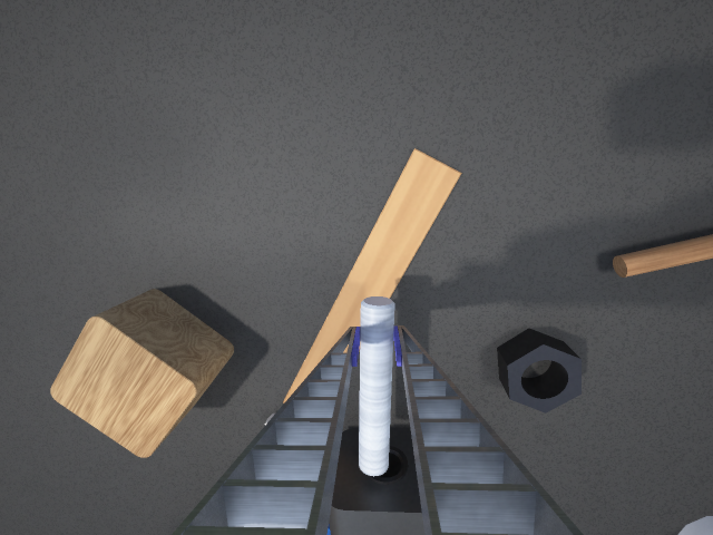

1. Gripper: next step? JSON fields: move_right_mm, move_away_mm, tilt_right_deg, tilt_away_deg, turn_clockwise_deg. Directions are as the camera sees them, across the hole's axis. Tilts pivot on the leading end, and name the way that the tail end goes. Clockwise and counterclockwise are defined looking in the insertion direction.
{"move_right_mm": 6.2, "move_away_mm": 4.1, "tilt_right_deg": -6, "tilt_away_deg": -1, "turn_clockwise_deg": 0}
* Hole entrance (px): (385, 462)
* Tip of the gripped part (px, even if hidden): (373, 465)
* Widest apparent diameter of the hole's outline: 30 px
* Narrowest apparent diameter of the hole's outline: 25 px
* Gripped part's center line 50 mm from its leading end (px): (375, 373)
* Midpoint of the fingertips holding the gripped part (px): (376, 330)
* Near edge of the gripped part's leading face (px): (374, 476)
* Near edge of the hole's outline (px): (387, 475)
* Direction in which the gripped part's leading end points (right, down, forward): [-0.01, 0.97, 0.23]
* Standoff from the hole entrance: 3.2 mm
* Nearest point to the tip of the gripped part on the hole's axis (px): (385, 457)
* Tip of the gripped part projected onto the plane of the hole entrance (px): (374, 470)
